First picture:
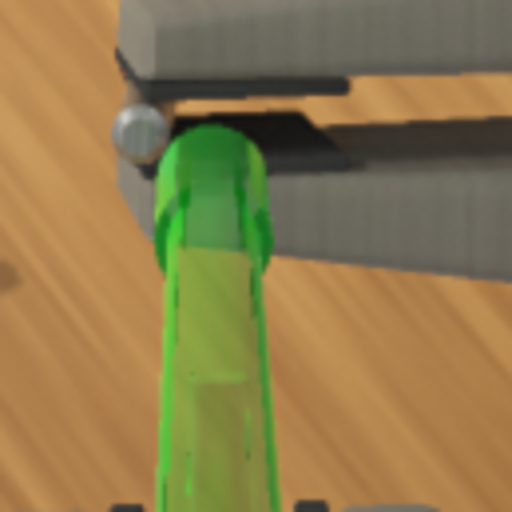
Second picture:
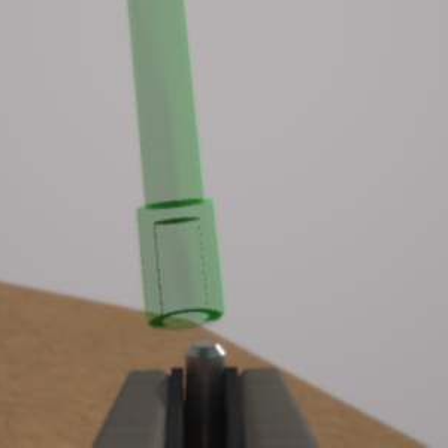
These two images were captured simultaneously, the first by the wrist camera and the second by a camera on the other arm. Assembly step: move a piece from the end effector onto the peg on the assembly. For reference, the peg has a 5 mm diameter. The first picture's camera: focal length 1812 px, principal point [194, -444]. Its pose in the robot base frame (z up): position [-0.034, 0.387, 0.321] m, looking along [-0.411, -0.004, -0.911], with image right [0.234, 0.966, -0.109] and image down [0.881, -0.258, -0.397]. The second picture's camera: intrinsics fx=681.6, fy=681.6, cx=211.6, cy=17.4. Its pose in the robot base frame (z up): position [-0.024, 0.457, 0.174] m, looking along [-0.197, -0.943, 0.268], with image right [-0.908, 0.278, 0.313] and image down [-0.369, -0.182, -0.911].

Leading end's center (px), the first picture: [212, 179]
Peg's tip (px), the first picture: [139, 137]
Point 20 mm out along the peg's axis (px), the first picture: [121, 198]
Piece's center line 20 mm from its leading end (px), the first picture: [214, 279]
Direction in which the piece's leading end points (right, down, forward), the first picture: [0.00, -0.02, 1.00]
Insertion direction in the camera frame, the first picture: [0.04, 0.09, 1.00]
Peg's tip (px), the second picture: [205, 343]
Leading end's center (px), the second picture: [185, 318]
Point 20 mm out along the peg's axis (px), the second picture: [205, 178]
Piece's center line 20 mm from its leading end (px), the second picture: [169, 144]
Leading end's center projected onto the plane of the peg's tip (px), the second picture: [185, 358]
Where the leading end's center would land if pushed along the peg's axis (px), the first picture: [213, 166]
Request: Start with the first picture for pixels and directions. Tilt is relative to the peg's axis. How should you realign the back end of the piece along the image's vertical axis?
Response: Tilt it up
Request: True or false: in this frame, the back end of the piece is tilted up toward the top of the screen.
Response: False
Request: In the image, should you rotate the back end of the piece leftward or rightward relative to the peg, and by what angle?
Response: Leftward, 2°
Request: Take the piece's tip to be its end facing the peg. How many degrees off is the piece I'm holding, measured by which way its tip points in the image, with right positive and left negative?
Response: -2°
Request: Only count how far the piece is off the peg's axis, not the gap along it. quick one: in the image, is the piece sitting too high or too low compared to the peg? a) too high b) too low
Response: b
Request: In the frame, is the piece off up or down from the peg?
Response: down
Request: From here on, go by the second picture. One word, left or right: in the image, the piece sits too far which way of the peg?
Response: left
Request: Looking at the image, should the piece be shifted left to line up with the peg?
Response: No
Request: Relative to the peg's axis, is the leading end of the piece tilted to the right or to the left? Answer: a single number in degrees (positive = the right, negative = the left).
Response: 6
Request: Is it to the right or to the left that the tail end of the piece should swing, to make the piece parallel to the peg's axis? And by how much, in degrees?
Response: 6° right
